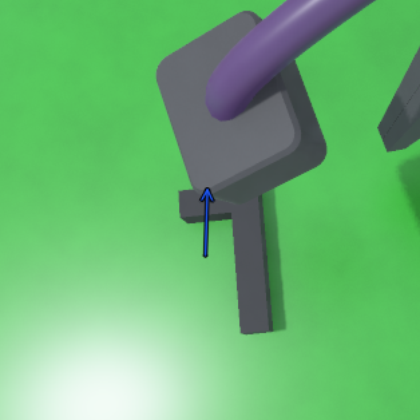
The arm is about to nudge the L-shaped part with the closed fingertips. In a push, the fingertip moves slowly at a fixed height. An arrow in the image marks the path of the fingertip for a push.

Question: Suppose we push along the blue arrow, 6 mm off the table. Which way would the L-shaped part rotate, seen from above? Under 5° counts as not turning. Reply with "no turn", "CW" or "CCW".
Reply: CW
